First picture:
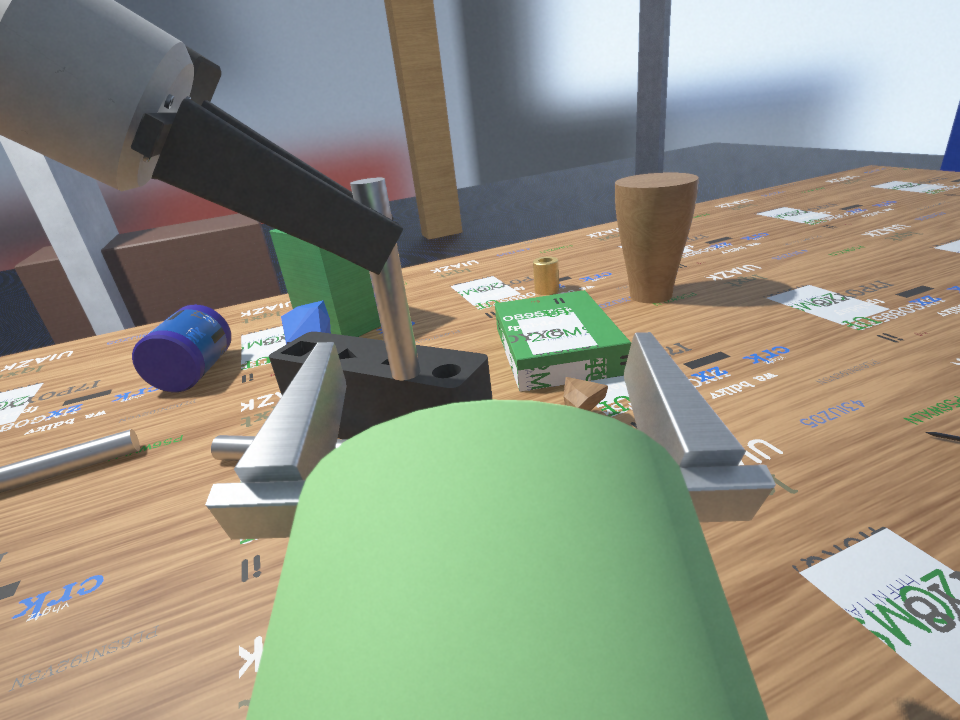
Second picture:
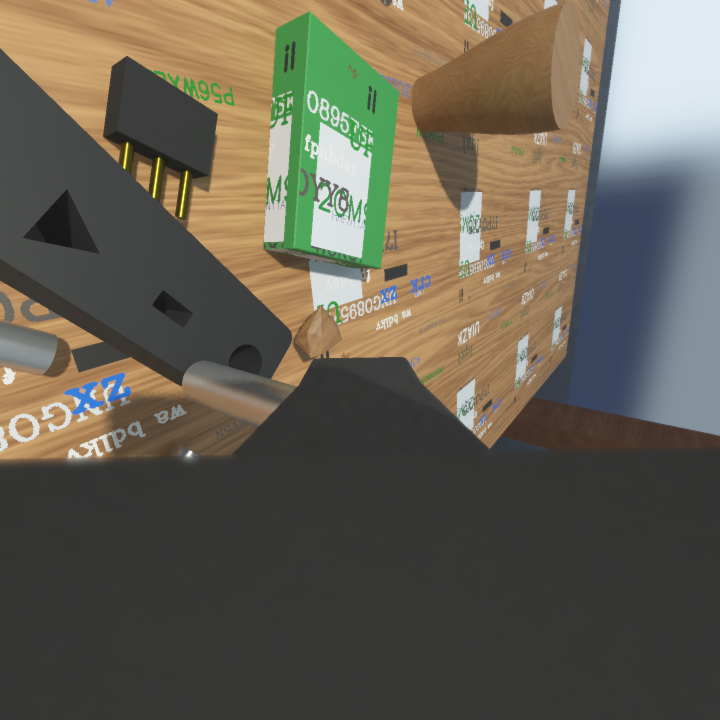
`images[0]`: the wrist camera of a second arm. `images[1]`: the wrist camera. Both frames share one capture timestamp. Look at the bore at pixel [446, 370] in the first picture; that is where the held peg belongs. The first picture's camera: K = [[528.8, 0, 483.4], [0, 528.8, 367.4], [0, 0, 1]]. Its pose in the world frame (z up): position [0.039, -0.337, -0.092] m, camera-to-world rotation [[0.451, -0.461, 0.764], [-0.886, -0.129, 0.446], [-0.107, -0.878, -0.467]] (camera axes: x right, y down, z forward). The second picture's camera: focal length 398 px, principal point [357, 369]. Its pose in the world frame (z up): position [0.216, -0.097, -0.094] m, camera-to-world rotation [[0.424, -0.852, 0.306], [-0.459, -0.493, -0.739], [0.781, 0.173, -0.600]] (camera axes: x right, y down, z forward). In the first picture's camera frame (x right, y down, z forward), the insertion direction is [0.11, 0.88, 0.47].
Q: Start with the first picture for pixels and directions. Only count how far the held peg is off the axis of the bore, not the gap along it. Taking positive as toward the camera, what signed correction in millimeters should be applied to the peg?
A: -3.1 mm
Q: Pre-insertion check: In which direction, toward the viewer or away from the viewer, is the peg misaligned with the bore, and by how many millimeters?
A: Toward the viewer, 3.1 mm
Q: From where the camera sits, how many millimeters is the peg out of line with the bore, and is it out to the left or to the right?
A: 21.2 mm, to the left
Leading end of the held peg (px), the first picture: [406, 373]
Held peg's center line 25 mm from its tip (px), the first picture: [397, 329]
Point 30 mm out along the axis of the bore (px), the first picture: [438, 319]
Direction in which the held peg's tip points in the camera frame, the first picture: [0.11, 0.88, 0.47]
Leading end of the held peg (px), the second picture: [202, 381]
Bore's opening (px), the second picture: [245, 364]
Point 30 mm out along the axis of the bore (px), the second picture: [297, 378]
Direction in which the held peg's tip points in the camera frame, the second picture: [-0.78, -0.17, 0.60]
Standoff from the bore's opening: 0.0046 m
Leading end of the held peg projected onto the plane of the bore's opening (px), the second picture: [195, 379]
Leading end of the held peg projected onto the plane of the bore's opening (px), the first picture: [407, 380]
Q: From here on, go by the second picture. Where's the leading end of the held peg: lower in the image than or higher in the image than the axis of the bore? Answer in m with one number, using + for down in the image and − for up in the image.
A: 0.0109
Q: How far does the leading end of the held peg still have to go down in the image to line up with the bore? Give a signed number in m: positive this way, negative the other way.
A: -0.0109
